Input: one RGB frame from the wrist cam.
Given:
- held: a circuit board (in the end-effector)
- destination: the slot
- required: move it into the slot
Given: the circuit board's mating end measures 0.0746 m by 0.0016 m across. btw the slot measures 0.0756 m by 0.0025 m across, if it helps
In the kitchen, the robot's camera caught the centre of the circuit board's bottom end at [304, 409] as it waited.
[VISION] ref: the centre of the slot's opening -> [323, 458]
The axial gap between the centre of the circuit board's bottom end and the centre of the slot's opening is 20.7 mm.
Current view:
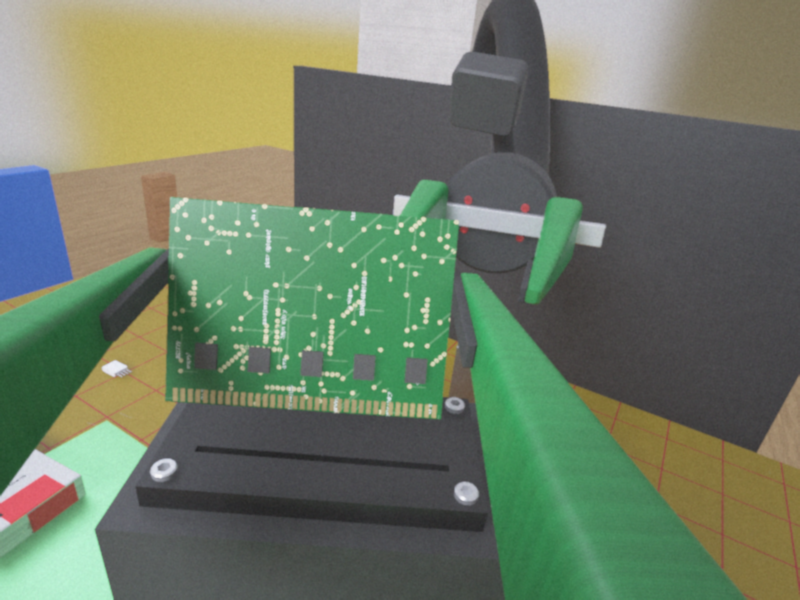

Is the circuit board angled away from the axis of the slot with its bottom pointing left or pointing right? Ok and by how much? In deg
2° left
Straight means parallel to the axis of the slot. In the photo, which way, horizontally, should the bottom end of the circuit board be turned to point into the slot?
Right
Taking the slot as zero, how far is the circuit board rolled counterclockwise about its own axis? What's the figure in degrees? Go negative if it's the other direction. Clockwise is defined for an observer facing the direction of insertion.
+1
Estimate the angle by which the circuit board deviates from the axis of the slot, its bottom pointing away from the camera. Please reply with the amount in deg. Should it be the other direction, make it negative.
-20
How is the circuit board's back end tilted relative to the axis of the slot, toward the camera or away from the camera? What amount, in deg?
20° away
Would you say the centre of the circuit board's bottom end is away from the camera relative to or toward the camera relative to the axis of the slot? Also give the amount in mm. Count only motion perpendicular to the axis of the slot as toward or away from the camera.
2.6 mm toward
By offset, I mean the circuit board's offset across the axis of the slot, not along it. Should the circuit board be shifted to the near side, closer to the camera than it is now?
No
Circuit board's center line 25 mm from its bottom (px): [310, 319]
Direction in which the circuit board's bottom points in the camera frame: [-0.08, 0.99, 0.12]
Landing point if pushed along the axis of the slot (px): [304, 465]
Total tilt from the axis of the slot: 20°
